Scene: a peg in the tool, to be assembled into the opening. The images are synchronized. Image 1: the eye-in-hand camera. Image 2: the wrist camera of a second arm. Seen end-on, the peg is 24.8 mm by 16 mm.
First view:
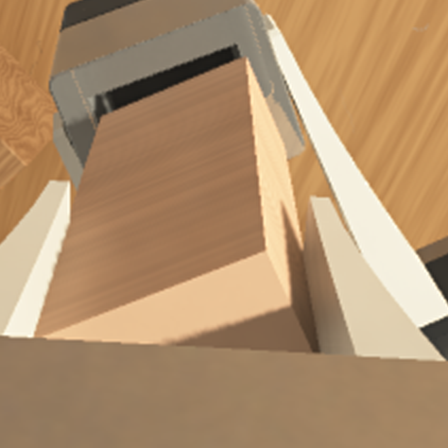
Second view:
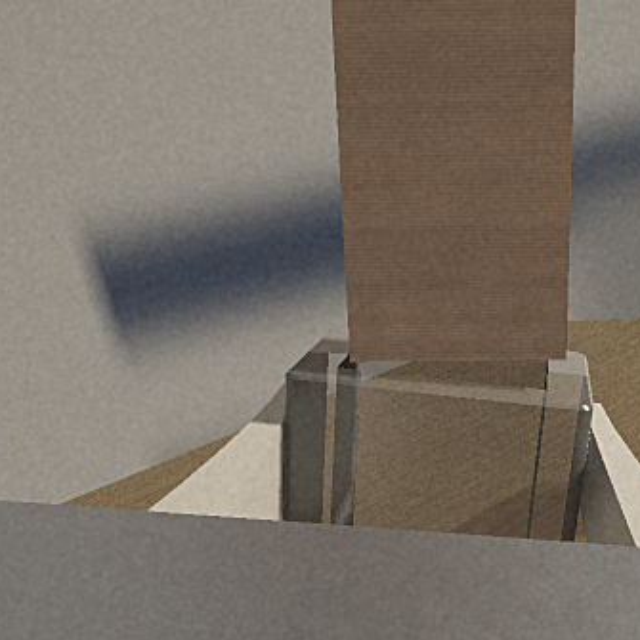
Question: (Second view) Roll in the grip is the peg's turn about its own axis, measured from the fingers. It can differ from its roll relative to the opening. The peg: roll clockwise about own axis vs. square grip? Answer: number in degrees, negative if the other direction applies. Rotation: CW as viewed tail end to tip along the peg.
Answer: -27.1
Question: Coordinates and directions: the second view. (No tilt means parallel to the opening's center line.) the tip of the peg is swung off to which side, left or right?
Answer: right
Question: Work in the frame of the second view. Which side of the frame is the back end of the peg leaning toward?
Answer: Left
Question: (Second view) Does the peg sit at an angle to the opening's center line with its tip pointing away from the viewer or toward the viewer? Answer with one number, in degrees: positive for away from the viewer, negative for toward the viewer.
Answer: -0.7
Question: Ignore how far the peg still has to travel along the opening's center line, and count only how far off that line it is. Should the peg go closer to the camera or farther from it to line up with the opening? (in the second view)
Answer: Farther
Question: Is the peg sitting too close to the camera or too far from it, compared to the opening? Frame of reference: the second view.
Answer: Too close
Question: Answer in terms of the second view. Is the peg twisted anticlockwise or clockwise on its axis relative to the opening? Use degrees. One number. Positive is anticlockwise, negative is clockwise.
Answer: 4.0
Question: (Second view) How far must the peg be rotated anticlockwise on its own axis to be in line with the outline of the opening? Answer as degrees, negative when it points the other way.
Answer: -4.0
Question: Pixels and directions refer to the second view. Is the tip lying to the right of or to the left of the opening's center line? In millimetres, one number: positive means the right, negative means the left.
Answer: 1.2
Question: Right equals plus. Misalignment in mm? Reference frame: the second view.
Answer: 1.2 mm
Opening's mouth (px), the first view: (179, 117)
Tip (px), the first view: (193, 131)
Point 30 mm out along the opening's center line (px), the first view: (193, 179)
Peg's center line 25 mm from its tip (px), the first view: (189, 189)
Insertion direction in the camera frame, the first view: [-0.10, -0.36, 0.93]
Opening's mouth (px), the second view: (448, 362)
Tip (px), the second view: (459, 345)
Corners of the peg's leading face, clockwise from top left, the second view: (366, 332), (556, 330), (566, 360), (349, 361)
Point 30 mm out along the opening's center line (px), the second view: (470, 109)
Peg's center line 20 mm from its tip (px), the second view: (457, 175)
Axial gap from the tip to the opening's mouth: 2.8 mm
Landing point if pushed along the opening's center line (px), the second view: (457, 367)
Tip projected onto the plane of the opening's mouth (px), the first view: (192, 126)
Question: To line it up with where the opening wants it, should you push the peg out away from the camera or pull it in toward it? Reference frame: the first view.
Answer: Pull in
